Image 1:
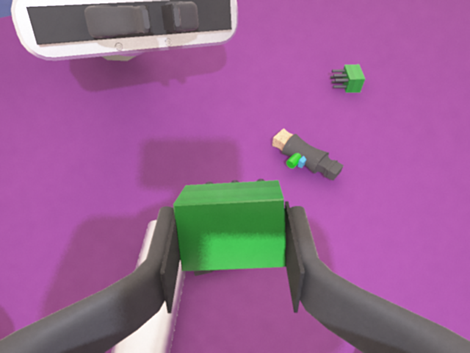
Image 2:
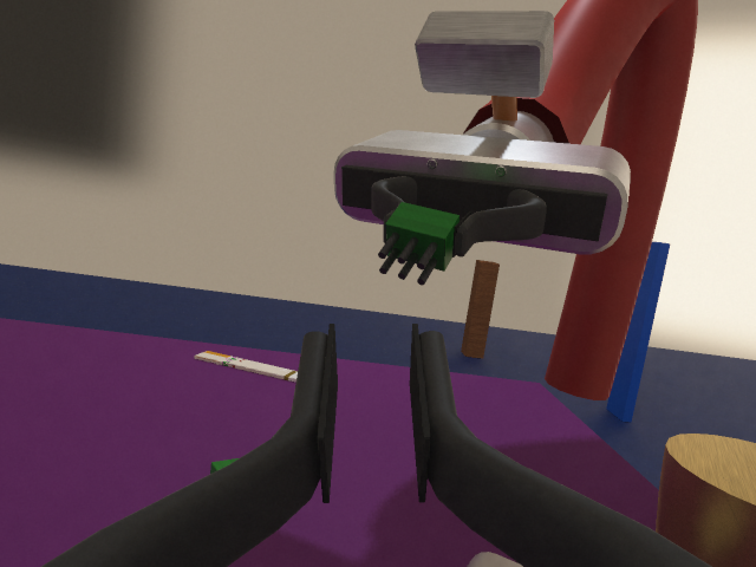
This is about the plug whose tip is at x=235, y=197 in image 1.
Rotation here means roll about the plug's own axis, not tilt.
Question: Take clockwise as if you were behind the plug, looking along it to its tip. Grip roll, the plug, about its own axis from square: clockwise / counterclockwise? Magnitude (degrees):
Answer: 4° counterclockwise

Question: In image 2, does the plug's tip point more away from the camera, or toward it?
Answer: toward

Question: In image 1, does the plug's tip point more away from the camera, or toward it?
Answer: away
